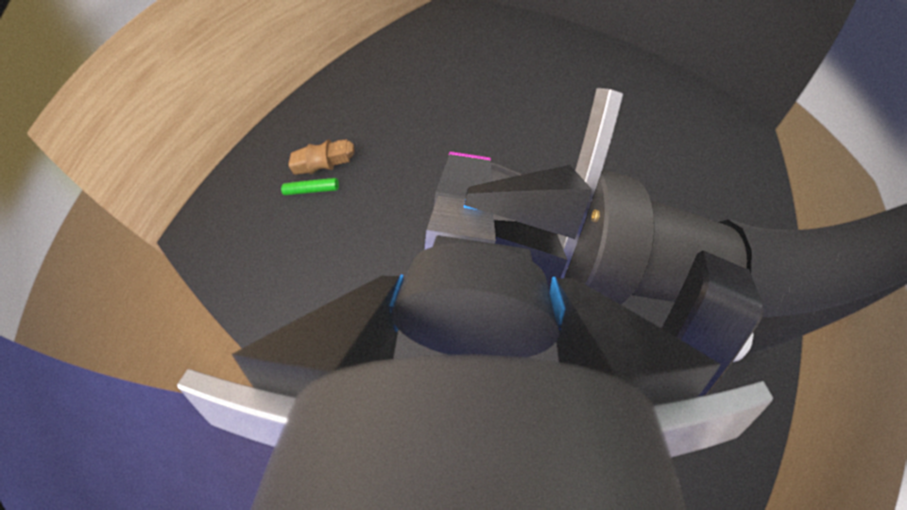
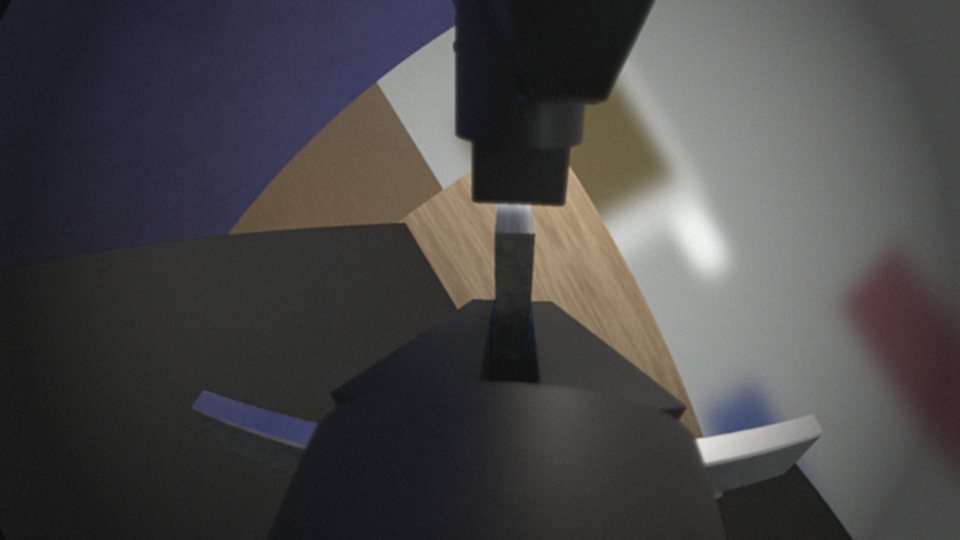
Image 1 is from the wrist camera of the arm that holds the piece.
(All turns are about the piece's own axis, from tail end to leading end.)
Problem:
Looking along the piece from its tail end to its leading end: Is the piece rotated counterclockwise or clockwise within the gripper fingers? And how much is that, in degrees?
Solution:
Clockwise, 8 degrees
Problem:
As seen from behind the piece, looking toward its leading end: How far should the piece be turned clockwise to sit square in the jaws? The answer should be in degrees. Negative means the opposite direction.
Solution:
-8
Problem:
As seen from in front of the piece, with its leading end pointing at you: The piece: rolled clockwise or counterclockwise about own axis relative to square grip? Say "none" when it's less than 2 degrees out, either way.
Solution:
Counterclockwise
